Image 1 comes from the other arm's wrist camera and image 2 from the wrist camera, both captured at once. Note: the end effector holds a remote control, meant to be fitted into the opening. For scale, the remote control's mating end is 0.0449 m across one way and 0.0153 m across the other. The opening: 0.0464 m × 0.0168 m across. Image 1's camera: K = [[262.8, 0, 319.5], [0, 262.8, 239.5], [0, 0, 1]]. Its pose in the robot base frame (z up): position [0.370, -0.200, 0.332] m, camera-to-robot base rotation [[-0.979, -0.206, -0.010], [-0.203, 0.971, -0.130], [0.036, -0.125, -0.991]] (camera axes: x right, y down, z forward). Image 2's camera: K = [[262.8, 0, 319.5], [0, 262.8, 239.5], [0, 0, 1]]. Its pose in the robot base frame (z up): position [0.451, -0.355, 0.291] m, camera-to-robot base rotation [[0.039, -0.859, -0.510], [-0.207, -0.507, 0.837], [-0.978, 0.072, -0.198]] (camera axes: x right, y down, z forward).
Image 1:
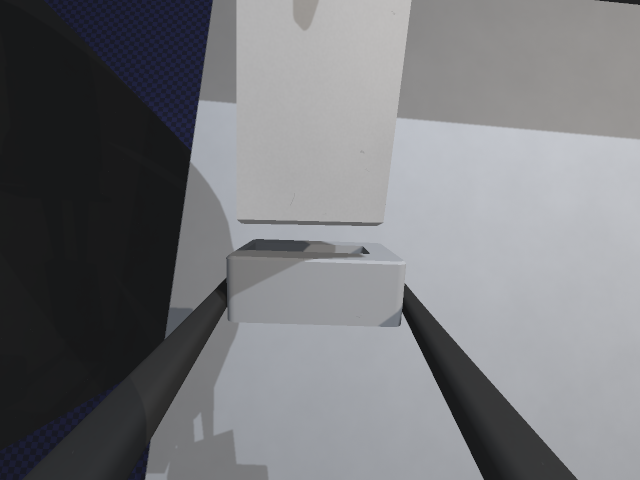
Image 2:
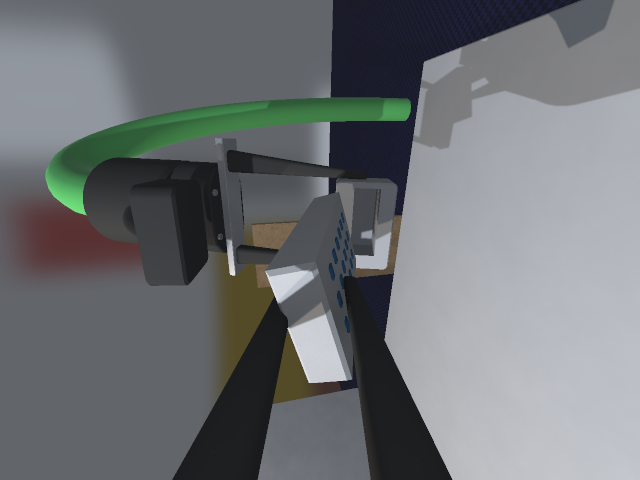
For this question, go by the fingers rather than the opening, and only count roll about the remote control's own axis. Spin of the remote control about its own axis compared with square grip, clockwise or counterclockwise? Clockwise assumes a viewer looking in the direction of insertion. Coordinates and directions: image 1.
Counterclockwise
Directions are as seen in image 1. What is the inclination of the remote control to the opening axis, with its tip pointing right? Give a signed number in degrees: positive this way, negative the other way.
-1.9
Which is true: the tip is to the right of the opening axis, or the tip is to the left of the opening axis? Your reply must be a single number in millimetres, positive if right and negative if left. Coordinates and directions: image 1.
0.0
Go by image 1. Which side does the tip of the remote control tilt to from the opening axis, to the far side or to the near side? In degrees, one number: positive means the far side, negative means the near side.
4.1
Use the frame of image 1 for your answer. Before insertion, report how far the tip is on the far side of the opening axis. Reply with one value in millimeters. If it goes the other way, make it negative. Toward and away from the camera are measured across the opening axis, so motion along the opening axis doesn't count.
-18.8
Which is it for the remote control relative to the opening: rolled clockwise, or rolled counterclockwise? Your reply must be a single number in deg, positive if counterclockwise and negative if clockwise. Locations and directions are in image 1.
16.9
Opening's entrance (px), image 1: (308, 247)
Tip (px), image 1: (309, 221)
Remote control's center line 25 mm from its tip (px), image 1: (314, 139)
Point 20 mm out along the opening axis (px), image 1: (310, 197)
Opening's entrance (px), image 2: (364, 223)
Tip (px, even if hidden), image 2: (336, 228)
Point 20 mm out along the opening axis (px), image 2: (367, 233)
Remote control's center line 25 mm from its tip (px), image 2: (332, 244)
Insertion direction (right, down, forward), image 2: [0.07, -0.35, 0.93]
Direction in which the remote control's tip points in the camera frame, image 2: [0.14, -0.38, 0.91]
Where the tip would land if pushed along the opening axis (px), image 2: (336, 223)
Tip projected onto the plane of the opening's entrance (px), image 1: (308, 258)
